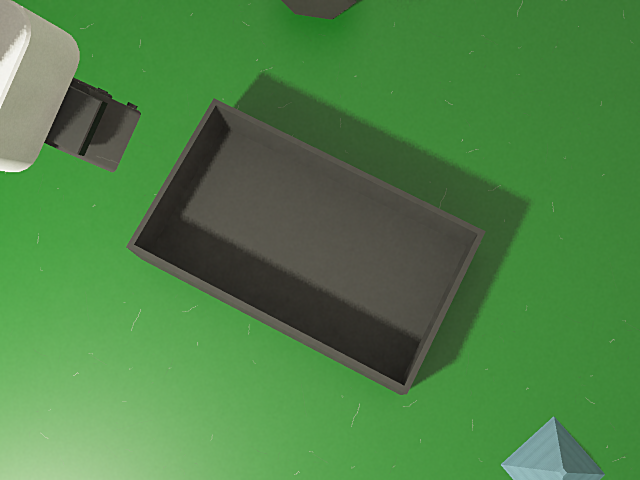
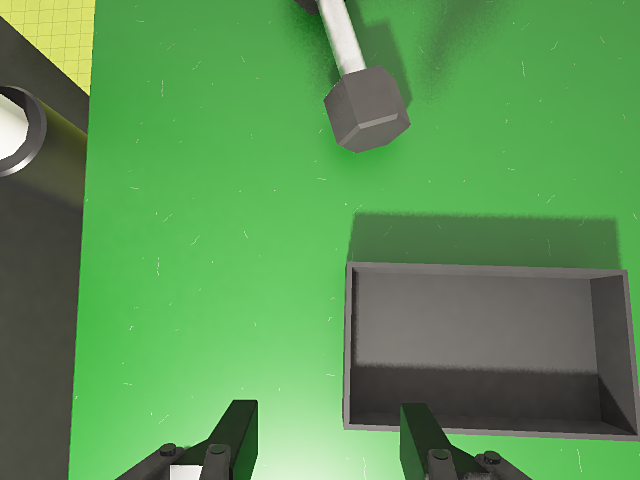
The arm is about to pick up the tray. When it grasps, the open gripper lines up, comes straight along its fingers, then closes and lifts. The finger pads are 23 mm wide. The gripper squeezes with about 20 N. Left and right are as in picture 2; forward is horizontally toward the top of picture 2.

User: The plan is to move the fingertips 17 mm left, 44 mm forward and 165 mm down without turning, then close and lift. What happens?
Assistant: A finger hits the tray on the way in.

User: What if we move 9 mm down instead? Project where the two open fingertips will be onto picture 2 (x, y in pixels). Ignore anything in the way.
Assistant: [261, 422] and [396, 425]

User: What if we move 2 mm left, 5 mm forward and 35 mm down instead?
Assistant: [266, 395] and [382, 398]

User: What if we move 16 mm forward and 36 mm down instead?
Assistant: [271, 371] and [386, 373]

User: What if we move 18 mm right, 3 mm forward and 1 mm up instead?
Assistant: [305, 419] and [448, 423]
